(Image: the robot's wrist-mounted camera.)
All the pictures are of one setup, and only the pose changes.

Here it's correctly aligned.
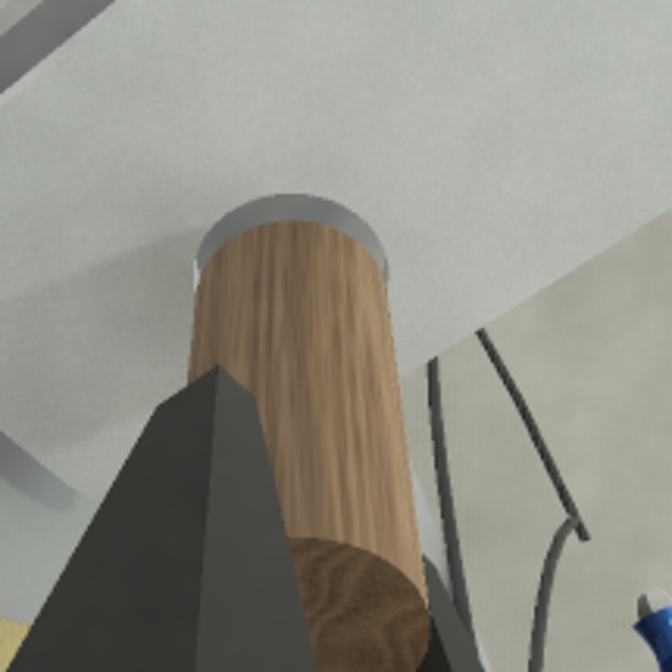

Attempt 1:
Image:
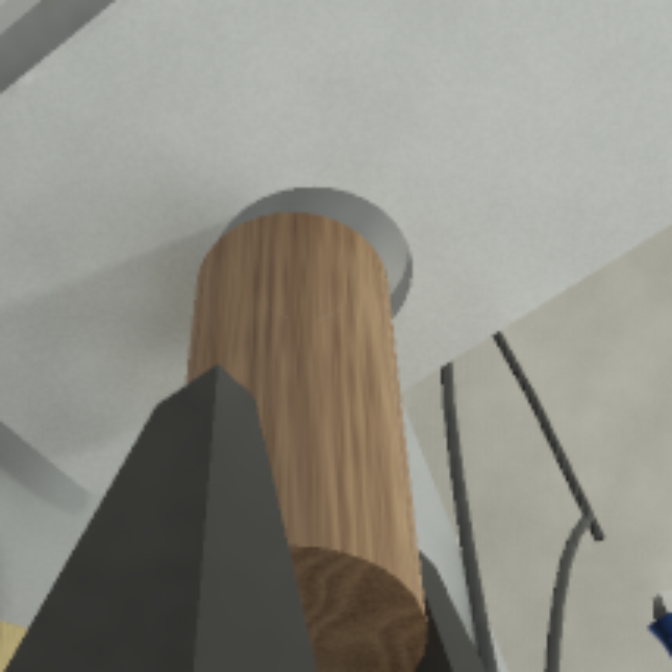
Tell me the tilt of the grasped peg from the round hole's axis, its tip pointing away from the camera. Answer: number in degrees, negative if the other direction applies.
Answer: -2
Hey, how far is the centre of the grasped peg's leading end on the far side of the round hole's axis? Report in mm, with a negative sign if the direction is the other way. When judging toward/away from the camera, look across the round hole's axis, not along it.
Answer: +2.0
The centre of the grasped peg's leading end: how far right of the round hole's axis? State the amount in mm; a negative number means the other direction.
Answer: -2.9
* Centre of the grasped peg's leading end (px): (292, 292)
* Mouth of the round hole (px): (311, 273)
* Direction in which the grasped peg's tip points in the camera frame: [-0.01, -0.52, 0.85]

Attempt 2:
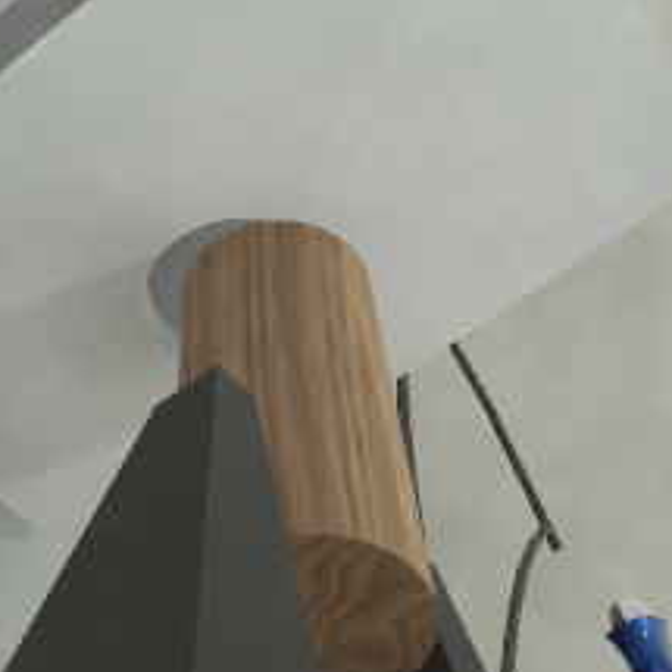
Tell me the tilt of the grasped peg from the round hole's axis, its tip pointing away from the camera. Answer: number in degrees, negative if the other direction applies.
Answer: 0
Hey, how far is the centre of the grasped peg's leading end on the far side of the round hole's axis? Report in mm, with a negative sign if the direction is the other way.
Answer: -1.2
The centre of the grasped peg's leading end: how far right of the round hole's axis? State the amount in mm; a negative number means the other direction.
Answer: +4.8
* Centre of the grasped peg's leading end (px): (277, 301)
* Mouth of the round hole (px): (244, 303)
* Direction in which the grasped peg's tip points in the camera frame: [-0.06, -0.48, 0.87]

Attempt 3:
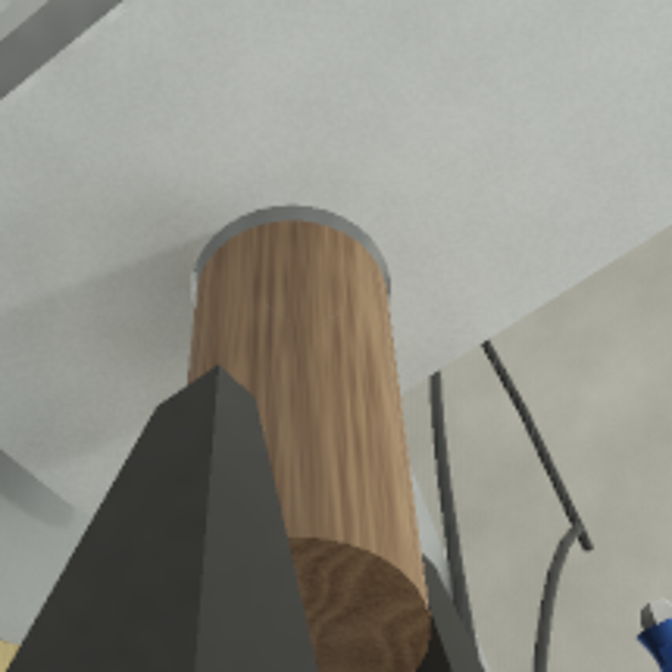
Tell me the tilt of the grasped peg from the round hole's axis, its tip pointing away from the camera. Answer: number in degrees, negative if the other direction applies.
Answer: 0
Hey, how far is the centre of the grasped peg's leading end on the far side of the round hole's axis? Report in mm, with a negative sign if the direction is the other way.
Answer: +0.2
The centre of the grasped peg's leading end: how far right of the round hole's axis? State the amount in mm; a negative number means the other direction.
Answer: 0.0
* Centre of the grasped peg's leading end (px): (291, 301)
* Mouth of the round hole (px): (291, 290)
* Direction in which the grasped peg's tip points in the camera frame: [-0.01, -0.48, 0.87]

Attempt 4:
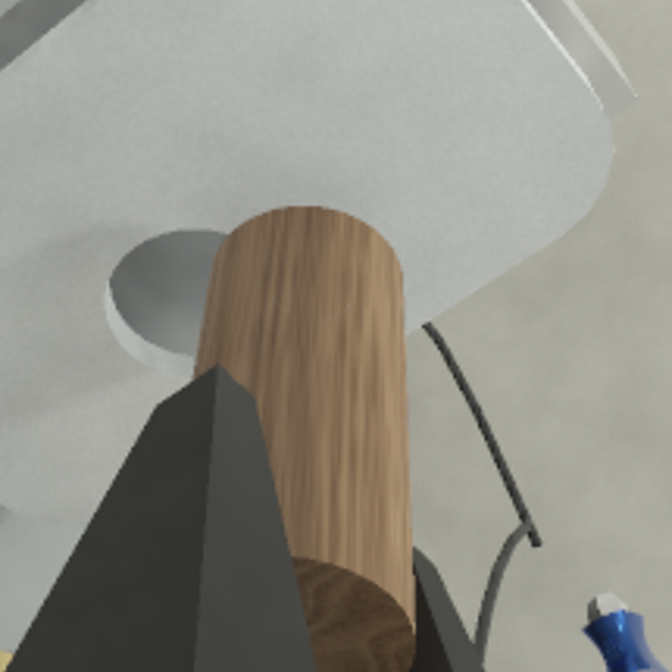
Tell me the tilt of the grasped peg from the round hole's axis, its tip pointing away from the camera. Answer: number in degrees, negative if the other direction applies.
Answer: -5
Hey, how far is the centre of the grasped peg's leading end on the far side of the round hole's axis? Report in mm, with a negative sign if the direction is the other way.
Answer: -14.9
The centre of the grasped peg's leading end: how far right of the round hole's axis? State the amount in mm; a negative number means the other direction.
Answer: +16.4
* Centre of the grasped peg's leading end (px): (306, 284)
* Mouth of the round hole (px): (197, 306)
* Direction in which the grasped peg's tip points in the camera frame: [0.05, -0.55, 0.83]

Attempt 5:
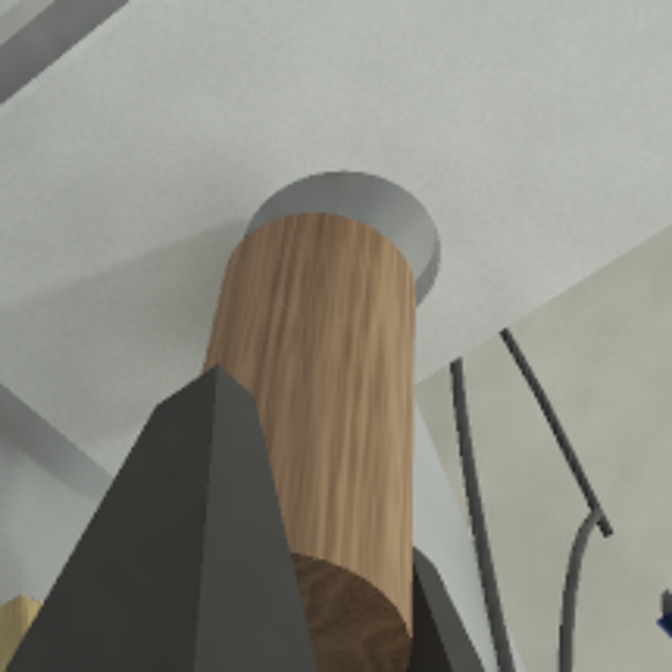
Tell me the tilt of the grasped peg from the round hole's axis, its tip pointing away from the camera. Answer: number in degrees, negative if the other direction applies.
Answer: -3
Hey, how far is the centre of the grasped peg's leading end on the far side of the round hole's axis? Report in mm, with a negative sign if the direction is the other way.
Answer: +3.0
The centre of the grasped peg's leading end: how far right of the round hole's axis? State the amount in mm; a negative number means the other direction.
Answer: -3.5
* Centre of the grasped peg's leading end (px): (318, 291)
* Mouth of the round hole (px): (340, 257)
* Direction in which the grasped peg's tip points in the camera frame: [0.09, -0.53, 0.84]

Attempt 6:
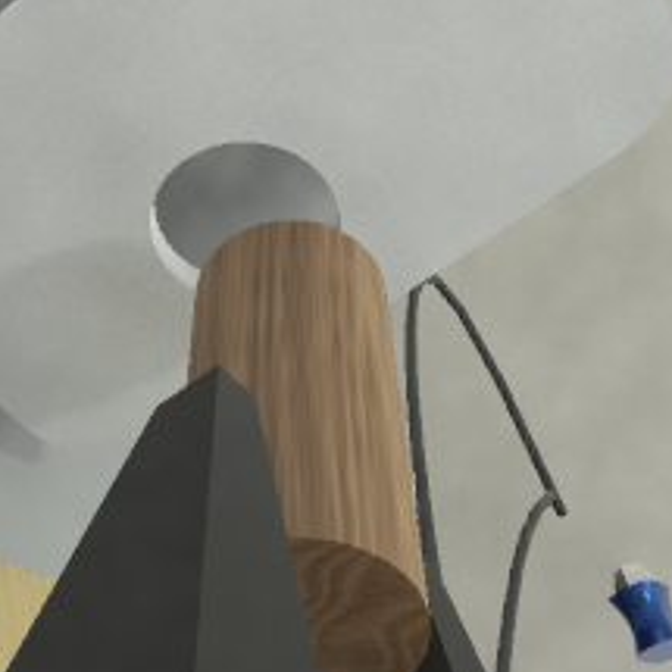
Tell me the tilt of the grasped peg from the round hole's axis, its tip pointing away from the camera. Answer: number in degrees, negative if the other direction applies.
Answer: 0
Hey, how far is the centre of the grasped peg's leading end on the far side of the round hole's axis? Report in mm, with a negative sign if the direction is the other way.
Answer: +3.7
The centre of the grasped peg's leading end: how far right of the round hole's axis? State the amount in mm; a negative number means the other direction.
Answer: +6.9
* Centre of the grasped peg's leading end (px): (290, 301)
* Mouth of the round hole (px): (245, 225)
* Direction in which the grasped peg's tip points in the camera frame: [-0.02, -0.49, 0.87]

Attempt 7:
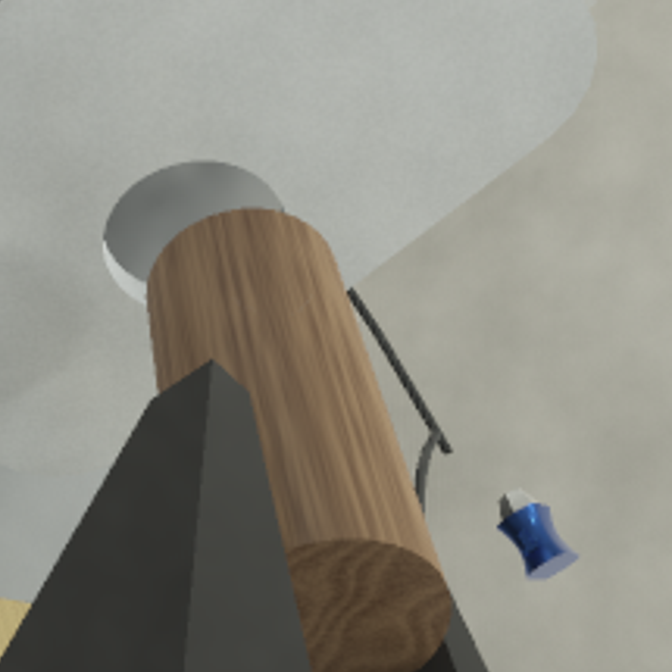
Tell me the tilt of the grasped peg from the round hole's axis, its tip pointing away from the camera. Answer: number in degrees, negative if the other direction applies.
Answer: 0
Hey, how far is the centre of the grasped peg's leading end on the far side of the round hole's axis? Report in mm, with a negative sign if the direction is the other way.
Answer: -3.6
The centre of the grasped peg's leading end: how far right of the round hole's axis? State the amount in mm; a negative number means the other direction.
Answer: +5.3
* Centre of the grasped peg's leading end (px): (243, 288)
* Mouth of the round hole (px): (196, 239)
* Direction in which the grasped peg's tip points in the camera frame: [-0.18, -0.52, 0.84]
